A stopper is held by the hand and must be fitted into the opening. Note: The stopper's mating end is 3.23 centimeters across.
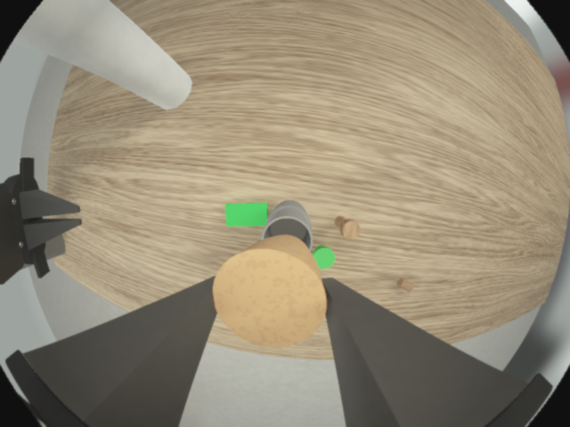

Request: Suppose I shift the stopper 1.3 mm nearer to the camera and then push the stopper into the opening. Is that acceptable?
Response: Not yet. That move goes the wrong way. Swing the stopper's tail end 5° to the right and 3° further from the camera, pivoting on its leading end. Move the stopper 1.3 mm further from the camera. Then slide it straight in.
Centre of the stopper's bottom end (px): (284, 260)
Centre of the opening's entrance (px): (287, 241)
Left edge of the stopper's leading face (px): (258, 256)
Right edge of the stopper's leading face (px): (311, 263)
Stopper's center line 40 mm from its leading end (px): (269, 298)
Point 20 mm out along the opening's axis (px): (286, 251)
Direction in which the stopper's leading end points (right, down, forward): [0.12, -0.07, 0.99]
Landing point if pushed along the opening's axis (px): (286, 239)
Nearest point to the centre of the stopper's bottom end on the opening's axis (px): (284, 262)
